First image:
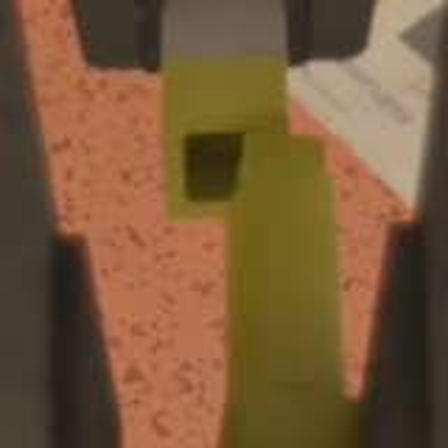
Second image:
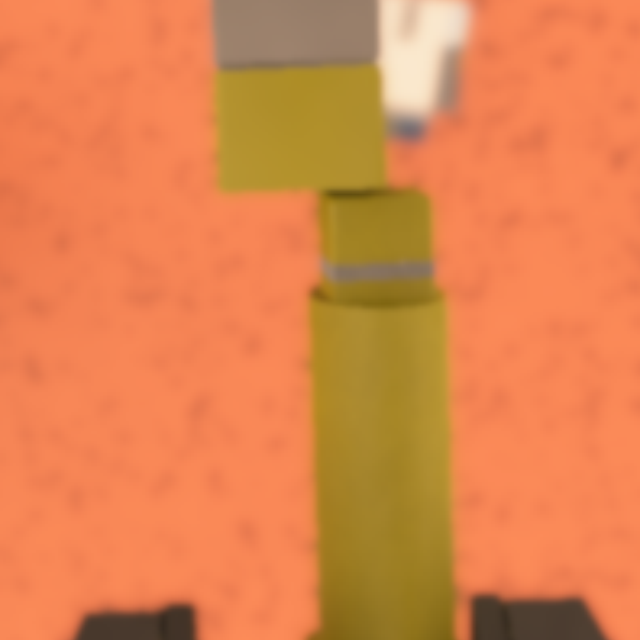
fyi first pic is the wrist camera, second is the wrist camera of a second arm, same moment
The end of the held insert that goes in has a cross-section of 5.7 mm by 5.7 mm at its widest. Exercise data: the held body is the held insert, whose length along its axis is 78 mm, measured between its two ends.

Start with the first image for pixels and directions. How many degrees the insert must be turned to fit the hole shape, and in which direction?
7.6° counterclockwise

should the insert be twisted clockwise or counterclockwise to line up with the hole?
counterclockwise

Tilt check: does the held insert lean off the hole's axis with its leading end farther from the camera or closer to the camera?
Closer

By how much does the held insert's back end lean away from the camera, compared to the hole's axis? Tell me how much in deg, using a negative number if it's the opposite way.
3.6

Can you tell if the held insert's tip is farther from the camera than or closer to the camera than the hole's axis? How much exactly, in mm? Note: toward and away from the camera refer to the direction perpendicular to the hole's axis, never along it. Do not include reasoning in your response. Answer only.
0.3 mm closer

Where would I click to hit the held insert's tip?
(279, 163)

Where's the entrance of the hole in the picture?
(225, 167)

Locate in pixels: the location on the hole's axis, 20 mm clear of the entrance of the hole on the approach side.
(227, 360)

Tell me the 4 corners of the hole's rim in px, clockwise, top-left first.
(182, 133), (267, 129), (267, 199), (185, 202)

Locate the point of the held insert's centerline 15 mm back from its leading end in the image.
(283, 316)

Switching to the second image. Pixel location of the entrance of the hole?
(302, 188)

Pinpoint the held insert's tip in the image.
(373, 191)

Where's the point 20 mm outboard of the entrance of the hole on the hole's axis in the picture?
(317, 545)

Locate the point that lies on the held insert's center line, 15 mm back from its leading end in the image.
(381, 457)

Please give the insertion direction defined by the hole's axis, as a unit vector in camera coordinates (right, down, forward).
[-0.04, -1.00, 0.00]

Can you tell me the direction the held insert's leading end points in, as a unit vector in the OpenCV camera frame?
[-0.04, -1.00, -0.06]

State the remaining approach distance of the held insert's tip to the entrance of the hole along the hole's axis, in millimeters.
0.3 mm

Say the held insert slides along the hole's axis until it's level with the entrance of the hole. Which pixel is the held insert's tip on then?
(373, 185)

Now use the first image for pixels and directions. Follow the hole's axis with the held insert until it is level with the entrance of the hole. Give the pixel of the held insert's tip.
(279, 160)

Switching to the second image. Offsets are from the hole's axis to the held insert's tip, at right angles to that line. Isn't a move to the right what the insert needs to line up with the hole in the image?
No

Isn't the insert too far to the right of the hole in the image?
Yes
